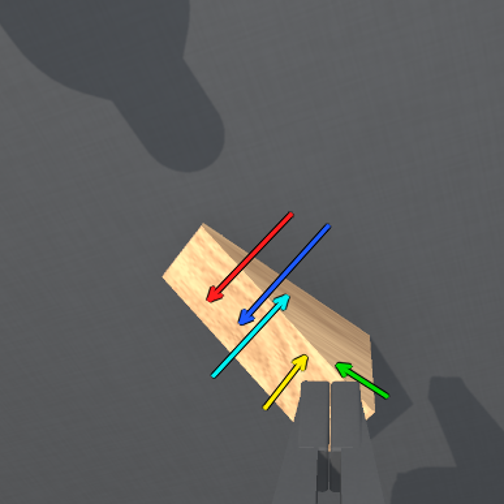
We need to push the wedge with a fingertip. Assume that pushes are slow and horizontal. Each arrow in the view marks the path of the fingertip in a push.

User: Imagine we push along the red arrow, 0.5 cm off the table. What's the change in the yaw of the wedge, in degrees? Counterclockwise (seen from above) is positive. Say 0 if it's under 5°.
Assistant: 35
